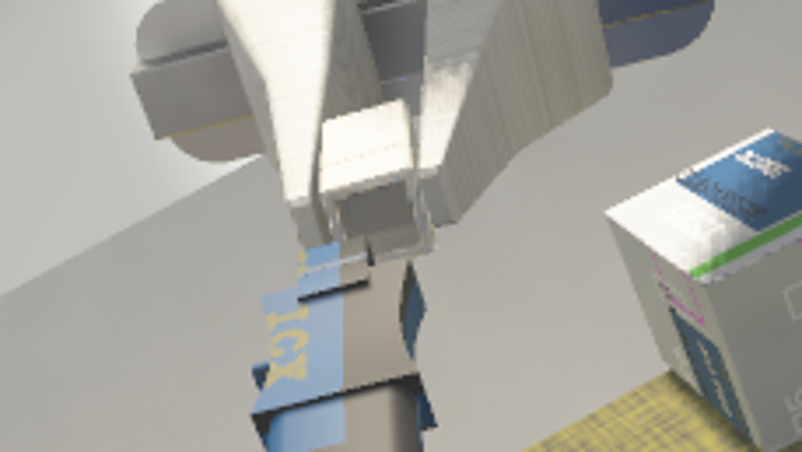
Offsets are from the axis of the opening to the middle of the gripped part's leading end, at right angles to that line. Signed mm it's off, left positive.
4.4 mm

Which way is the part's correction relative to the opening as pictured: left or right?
Right

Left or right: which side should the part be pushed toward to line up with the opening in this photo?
right

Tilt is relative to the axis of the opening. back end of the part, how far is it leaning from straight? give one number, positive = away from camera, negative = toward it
+5°

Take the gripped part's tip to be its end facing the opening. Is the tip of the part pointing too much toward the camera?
Yes

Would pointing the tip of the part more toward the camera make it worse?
Yes
